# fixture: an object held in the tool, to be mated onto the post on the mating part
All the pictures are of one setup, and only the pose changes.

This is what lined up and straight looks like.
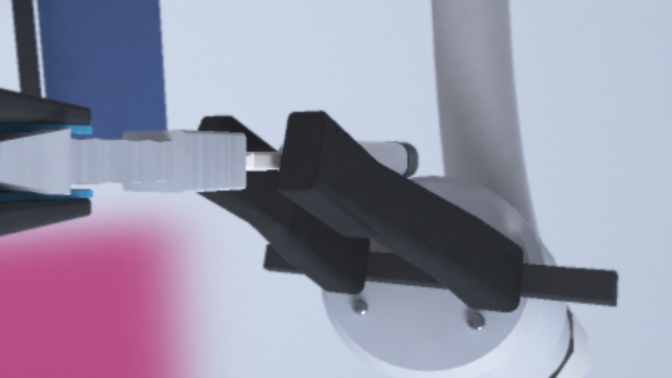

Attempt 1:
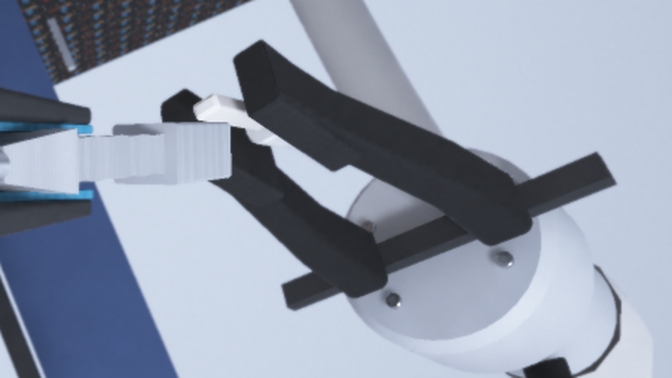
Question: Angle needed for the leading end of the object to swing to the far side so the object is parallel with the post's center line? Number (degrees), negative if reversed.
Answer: -4

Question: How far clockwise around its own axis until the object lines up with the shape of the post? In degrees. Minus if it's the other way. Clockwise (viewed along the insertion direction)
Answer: -27

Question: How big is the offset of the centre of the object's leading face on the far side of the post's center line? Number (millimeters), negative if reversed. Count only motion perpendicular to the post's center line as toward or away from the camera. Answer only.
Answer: -6.9

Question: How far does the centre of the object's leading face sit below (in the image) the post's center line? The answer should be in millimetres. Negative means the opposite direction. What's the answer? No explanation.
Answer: 9.0
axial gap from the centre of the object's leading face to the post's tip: 10.1 mm

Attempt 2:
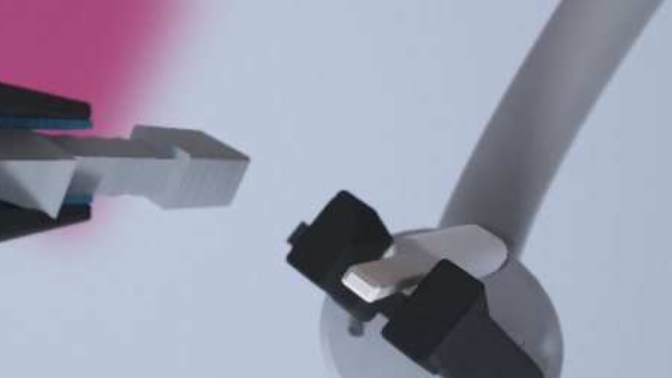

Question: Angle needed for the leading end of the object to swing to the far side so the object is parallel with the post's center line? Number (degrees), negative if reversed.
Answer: 0

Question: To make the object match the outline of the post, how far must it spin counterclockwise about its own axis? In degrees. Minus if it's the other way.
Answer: -7

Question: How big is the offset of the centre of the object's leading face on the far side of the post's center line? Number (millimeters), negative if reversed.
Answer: 24.7

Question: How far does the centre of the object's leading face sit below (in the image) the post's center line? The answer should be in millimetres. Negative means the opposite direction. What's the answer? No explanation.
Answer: -24.0
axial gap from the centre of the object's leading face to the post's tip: 0.7 mm

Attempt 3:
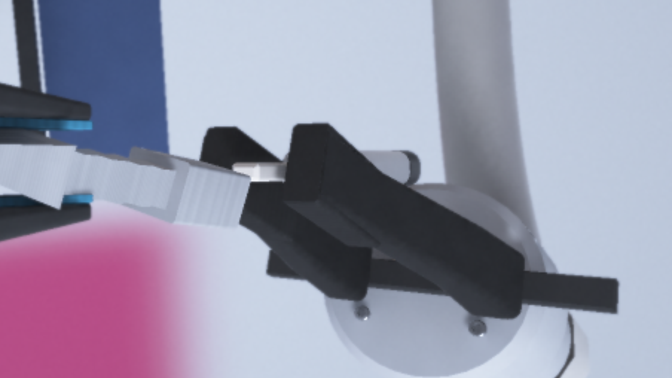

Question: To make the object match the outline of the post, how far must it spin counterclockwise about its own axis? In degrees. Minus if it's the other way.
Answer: 14

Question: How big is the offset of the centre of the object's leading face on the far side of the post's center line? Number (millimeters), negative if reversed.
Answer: 0.0

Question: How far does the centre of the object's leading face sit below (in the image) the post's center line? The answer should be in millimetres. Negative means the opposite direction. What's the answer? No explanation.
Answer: 4.1
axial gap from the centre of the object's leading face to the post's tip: 11.2 mm

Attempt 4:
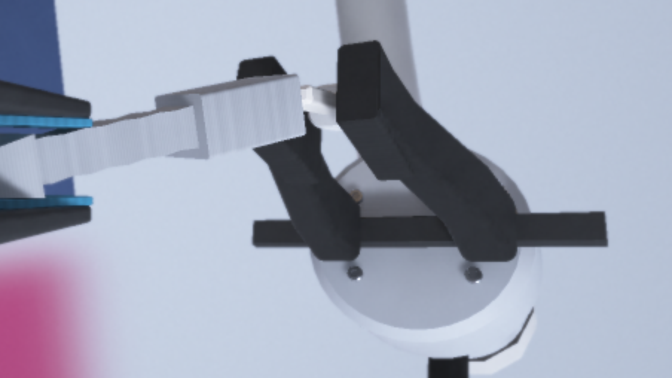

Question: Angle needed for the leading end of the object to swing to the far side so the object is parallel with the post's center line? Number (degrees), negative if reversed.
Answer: 25

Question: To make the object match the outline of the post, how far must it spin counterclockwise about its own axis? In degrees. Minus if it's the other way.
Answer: 4

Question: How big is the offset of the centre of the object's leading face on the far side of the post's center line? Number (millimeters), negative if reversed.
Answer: -2.1

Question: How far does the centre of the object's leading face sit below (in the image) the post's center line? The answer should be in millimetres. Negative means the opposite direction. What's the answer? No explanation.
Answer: 2.5
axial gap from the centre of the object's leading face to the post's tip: 15.1 mm

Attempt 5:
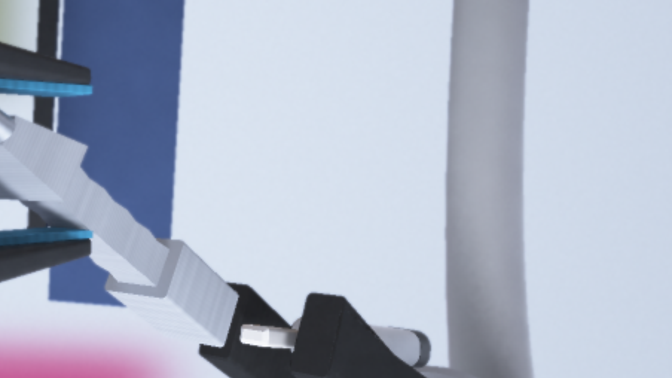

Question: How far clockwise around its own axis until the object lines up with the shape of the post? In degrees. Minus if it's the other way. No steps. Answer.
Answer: 0

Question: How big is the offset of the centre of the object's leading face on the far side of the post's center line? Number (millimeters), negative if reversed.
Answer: 2.7

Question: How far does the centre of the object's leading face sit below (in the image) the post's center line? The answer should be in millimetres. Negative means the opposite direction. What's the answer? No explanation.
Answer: -2.7
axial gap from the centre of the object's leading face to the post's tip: 15.0 mm

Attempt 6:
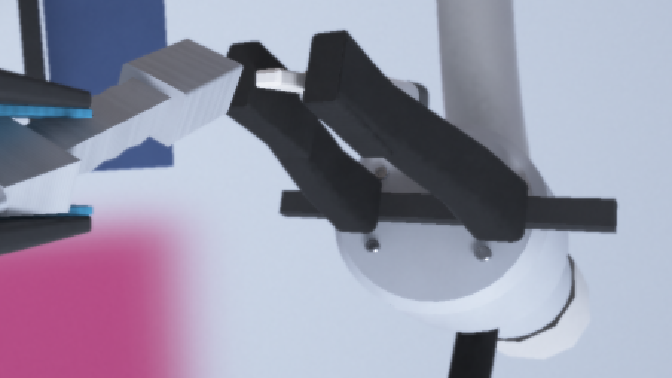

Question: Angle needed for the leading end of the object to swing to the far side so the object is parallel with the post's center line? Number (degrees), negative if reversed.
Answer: -5

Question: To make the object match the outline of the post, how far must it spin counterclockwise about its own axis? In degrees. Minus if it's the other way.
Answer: 30

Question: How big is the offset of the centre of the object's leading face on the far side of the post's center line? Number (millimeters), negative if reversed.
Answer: -1.7

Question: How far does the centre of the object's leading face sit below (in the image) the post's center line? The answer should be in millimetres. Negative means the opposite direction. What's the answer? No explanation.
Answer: 1.5
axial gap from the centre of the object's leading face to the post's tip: 26.8 mm

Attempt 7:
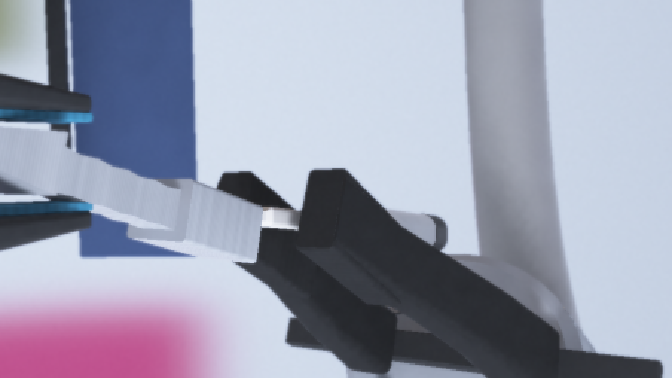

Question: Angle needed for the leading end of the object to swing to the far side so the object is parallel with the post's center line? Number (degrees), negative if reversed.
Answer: 4

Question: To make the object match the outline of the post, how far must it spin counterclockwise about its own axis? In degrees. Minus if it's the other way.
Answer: 2

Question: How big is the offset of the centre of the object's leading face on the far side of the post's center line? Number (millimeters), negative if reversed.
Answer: -0.5

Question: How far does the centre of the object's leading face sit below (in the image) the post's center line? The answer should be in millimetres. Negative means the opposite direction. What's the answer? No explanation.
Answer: 3.8
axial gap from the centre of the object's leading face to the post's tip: 9.5 mm
